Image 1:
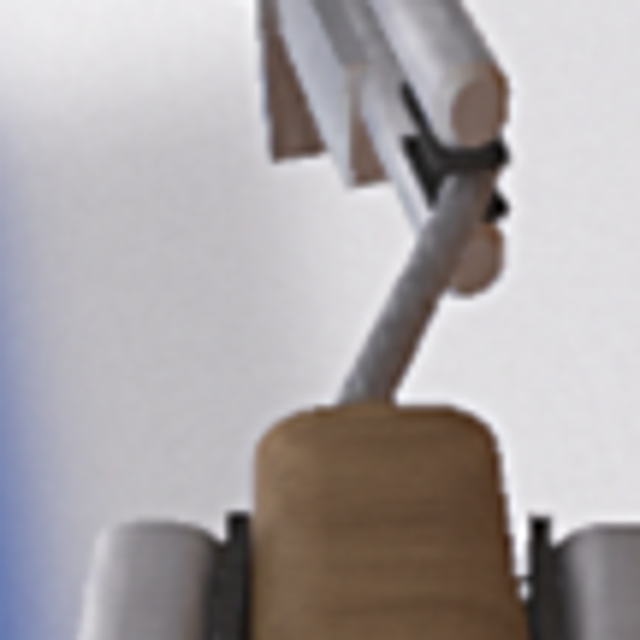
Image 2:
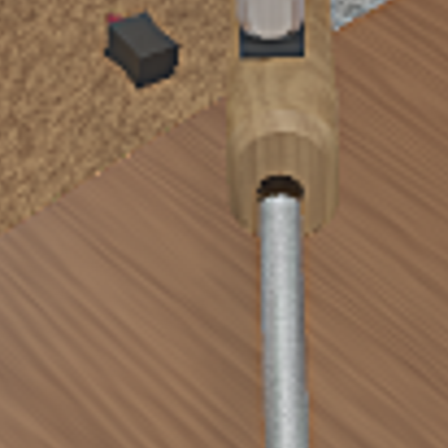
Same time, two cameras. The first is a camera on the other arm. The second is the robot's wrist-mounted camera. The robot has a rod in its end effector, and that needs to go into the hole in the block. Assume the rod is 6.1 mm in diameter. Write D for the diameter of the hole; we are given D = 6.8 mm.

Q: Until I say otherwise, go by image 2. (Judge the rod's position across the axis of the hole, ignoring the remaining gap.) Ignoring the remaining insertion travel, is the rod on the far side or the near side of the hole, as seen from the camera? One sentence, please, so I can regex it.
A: It is on the near side.
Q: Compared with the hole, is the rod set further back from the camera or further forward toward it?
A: Further forward
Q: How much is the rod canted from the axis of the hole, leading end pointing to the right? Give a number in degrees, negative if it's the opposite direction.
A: -1
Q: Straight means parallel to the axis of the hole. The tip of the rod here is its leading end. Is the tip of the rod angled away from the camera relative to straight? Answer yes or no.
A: no
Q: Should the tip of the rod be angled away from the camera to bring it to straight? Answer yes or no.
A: yes
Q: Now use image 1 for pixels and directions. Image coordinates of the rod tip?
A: (358, 414)
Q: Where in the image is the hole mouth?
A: (386, 444)
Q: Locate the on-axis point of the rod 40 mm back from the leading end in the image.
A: (455, 217)
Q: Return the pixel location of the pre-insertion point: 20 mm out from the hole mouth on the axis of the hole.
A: (378, 328)
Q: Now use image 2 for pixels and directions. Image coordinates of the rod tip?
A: (279, 202)
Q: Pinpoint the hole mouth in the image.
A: (279, 193)
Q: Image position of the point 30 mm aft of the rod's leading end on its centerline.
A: (285, 397)
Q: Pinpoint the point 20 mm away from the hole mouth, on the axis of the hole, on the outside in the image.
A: (280, 289)
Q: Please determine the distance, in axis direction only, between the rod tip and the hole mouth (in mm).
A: 5 mm
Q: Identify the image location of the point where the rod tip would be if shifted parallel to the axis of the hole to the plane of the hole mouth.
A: (279, 179)
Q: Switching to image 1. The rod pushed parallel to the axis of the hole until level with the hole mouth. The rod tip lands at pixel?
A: (360, 446)
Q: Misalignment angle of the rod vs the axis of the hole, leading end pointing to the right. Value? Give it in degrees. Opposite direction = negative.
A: -20
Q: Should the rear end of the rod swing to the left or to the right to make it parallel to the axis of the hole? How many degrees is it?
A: Left, 20°
